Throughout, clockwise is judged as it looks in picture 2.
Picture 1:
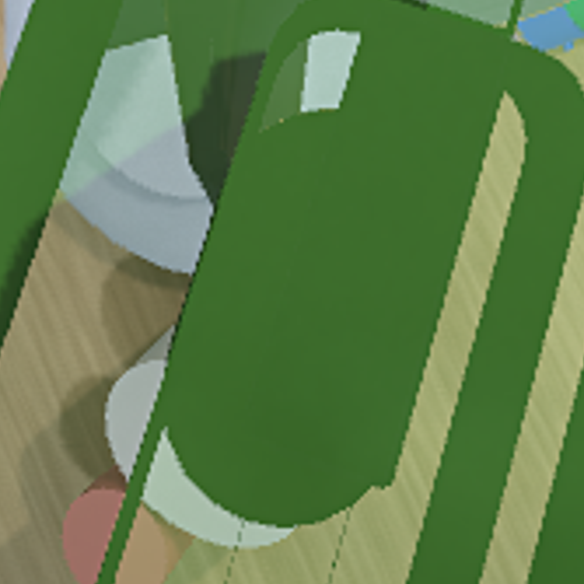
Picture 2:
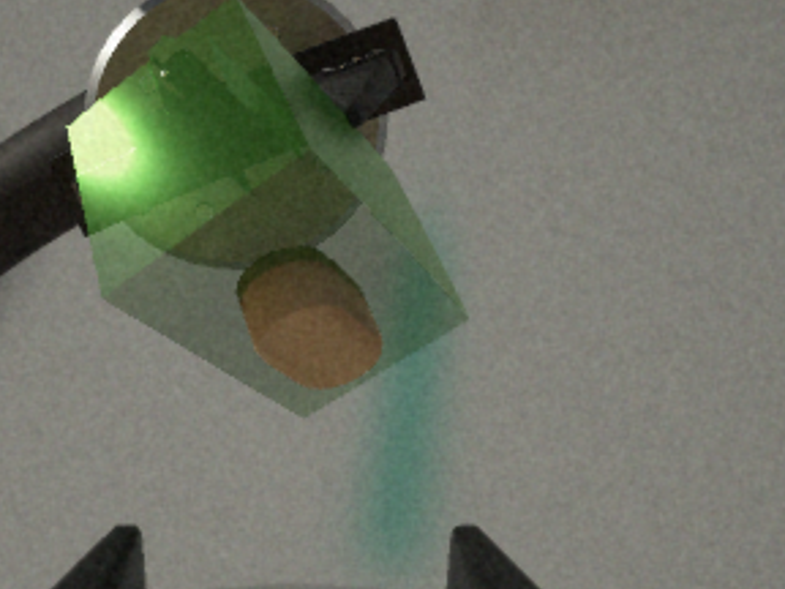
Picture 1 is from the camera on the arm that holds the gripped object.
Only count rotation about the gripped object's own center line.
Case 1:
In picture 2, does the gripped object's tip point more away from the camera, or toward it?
Toward
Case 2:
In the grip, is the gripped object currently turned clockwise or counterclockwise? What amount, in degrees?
Counterclockwise, 18°
